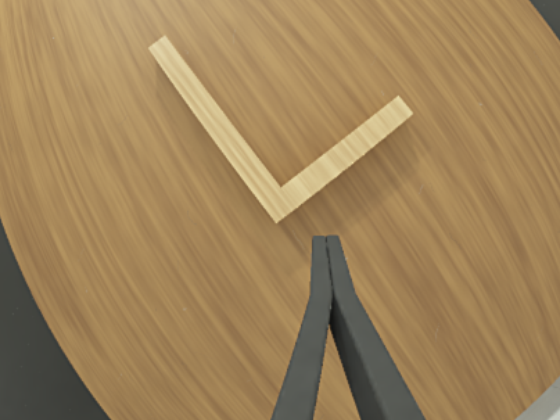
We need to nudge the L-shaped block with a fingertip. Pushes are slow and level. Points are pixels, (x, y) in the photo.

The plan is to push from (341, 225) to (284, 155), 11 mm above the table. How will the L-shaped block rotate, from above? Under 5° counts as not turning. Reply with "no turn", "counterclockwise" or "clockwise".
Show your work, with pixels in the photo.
In the photo, it goes mostly up.
The center of mass is at (266, 132).
The push's line passes through the center of mass.
Pushing up, through the center of mass, slides it with almost no turn.
Answer: no turn
